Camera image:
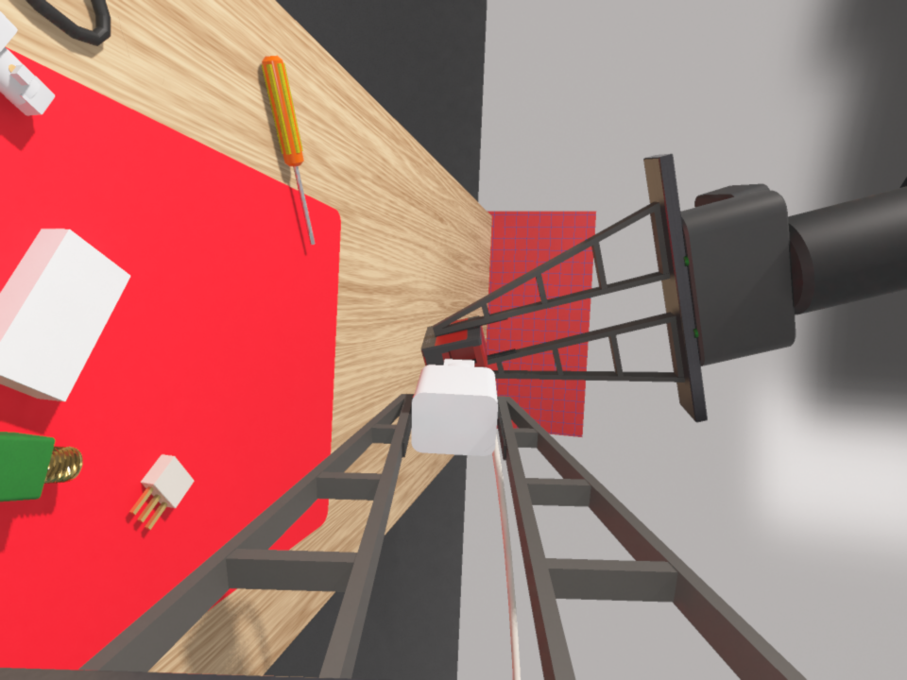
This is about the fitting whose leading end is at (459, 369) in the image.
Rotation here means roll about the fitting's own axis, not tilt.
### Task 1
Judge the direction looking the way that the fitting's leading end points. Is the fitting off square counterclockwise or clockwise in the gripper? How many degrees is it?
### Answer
clockwise, 1°
